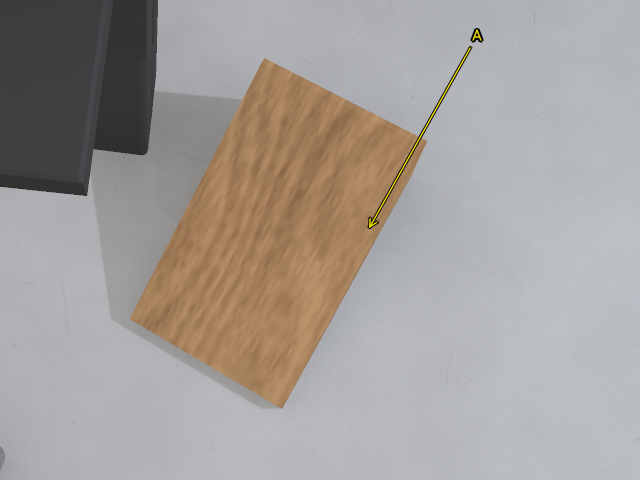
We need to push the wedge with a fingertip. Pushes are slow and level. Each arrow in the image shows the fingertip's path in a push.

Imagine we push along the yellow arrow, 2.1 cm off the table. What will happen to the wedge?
It slides, and turns clockwise by about 40° (seen from above).
